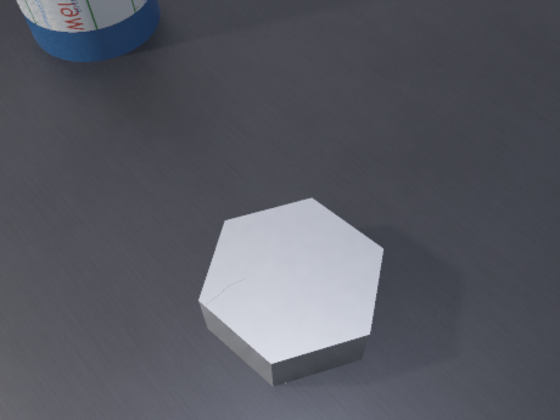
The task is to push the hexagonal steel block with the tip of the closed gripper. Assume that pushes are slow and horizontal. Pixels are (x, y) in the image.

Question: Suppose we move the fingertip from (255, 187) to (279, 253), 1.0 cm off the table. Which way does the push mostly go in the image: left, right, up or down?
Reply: down

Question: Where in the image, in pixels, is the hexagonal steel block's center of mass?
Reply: (293, 289)

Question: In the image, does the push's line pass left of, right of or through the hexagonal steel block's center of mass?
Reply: Through it

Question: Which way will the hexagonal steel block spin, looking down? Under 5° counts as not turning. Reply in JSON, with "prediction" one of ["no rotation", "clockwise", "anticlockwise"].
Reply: {"prediction": "no rotation"}
